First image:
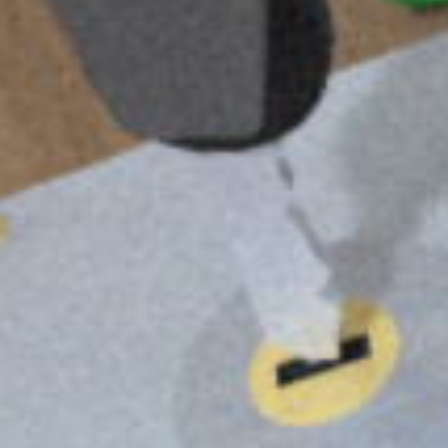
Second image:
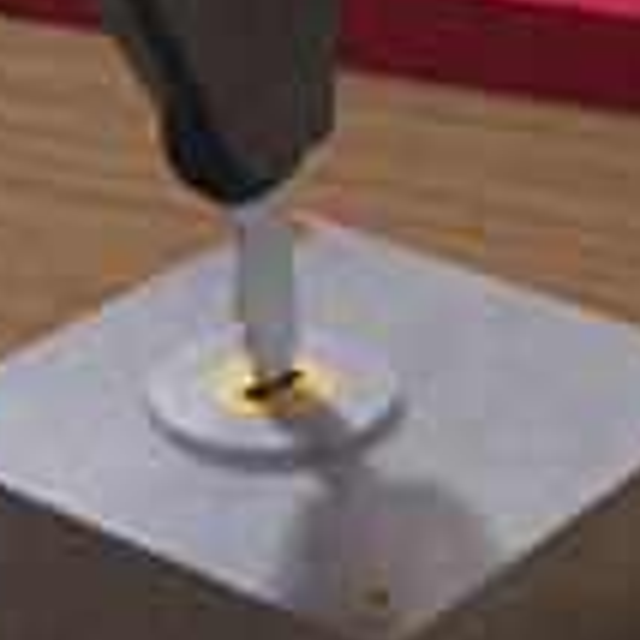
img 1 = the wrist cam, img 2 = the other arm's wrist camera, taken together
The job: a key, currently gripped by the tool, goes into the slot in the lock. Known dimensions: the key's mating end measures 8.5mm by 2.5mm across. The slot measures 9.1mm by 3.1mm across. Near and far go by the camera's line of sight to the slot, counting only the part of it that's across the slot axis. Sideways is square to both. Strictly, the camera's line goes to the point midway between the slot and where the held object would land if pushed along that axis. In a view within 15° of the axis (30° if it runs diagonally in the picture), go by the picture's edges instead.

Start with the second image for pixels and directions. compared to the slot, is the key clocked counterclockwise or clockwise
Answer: clockwise
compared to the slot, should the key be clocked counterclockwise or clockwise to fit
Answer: counterclockwise
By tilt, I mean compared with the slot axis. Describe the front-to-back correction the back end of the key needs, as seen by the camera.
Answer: Leaning away from the camera
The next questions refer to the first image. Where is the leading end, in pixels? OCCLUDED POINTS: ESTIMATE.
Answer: (325, 349)
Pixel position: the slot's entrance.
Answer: (323, 360)
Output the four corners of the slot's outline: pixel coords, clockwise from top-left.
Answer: (275, 364), (368, 331), (372, 356), (277, 389)
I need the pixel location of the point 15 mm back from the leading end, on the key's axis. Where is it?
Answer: (277, 226)
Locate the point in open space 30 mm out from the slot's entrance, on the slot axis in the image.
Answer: (182, 121)
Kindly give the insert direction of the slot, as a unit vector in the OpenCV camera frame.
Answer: [0.30, 0.74, 0.60]
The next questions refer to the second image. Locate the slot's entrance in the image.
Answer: (272, 384)
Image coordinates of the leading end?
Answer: (268, 377)
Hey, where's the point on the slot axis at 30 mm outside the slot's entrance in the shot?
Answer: (263, 145)
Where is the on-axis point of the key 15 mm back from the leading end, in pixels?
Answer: (257, 268)
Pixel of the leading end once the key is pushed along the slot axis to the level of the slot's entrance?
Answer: (268, 386)
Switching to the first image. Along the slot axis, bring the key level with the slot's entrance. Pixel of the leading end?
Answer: (330, 357)
